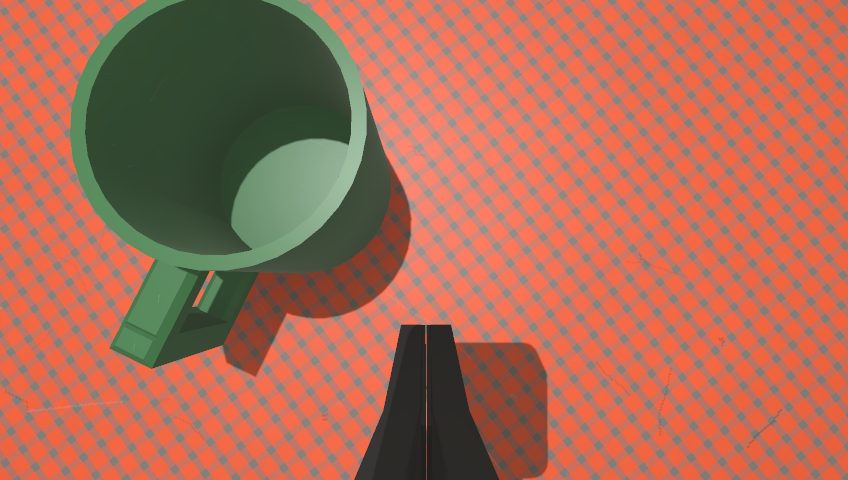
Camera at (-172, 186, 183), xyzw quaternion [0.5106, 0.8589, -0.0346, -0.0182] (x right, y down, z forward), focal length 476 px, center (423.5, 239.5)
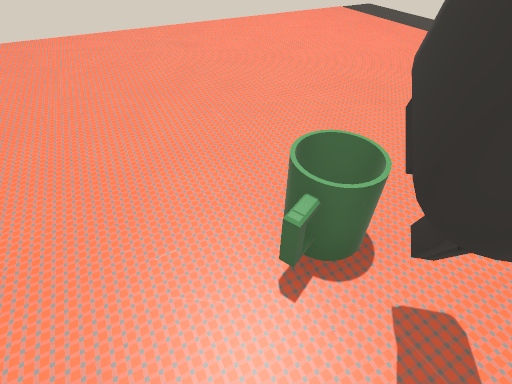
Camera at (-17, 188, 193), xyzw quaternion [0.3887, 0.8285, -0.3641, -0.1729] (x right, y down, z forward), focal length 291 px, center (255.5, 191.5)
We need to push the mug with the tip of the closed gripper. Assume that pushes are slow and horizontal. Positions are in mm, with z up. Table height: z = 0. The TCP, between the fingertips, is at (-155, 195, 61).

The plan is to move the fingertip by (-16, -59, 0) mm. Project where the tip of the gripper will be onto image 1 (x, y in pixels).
(256, 190)

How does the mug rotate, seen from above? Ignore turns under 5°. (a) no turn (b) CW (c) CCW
a
